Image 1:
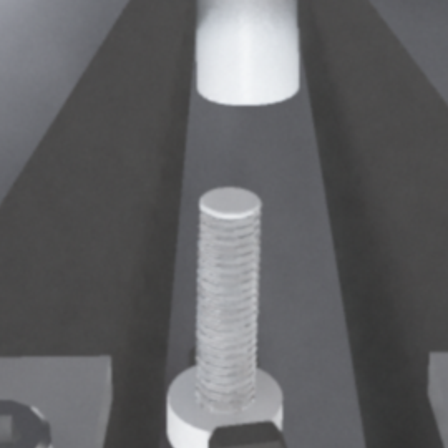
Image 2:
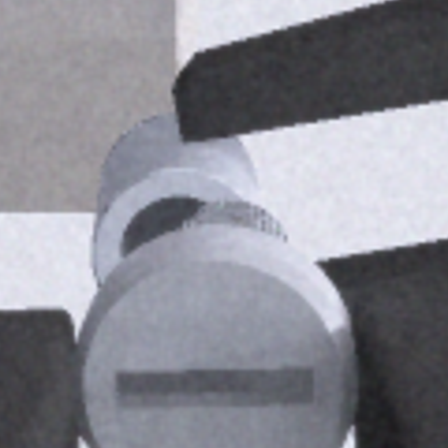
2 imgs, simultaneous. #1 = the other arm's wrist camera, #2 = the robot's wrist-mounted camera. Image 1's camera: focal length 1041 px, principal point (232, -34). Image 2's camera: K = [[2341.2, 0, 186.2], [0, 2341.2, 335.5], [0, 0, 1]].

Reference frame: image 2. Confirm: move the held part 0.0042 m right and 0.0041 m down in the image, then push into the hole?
Not yet. That move goes the wrong way. Swing the held part's tail end 3° right and 2° down in the image, pivoting on its leading end. Shift the held part 0.0042 m left and 0.0041 m down in the image. Then guide it straight in.
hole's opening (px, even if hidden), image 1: (248, 89)
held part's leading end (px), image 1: (230, 200)
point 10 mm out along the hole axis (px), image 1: (249, 149)
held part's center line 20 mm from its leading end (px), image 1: (227, 313)
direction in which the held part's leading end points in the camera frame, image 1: [0.02, -0.97, -0.23]
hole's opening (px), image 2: (179, 255)
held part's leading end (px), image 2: (231, 255)
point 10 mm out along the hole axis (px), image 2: (180, 283)
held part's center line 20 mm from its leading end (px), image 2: (224, 310)
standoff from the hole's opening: 0.0166 m
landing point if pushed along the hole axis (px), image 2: (227, 211)
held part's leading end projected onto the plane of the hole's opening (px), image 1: (227, 99)
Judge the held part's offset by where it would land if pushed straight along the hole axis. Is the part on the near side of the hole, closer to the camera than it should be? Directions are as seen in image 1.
Yes
